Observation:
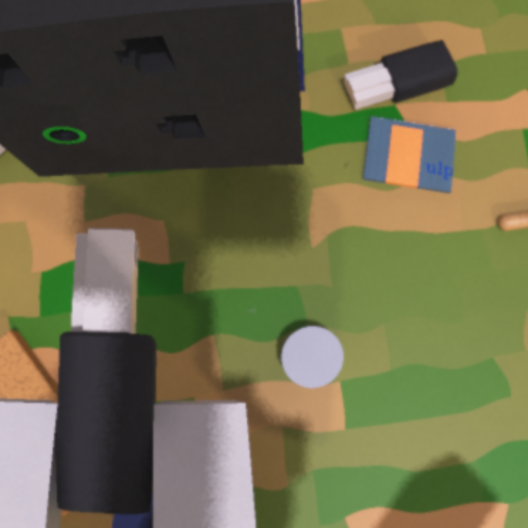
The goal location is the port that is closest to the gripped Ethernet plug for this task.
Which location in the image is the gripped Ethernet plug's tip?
[114, 237]
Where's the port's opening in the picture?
[150, 55]
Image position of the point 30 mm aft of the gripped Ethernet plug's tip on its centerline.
[107, 438]
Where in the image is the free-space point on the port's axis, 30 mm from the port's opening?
[142, 231]
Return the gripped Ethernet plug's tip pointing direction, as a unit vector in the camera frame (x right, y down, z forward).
[0.01, -0.97, 0.26]
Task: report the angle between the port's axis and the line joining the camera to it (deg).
60.1°
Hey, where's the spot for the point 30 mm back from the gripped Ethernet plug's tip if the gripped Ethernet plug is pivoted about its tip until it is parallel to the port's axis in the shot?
[107, 438]
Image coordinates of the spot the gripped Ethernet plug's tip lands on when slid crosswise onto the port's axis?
[142, 236]
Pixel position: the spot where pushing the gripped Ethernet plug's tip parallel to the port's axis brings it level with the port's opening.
[125, 58]
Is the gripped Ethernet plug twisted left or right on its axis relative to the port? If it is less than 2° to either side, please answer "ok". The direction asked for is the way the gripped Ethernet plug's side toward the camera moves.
right
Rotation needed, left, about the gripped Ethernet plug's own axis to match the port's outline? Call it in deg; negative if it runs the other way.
12.0
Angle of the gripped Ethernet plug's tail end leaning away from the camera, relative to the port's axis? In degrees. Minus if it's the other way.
0.0
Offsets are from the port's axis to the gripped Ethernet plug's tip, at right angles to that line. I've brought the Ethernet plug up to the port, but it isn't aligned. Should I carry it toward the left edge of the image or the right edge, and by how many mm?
The right edge, 4.1 mm
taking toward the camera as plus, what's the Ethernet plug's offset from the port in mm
-1.5 mm
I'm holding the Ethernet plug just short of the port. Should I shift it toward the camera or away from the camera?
I should shift it toward the camera.
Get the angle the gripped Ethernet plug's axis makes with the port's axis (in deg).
0.0°
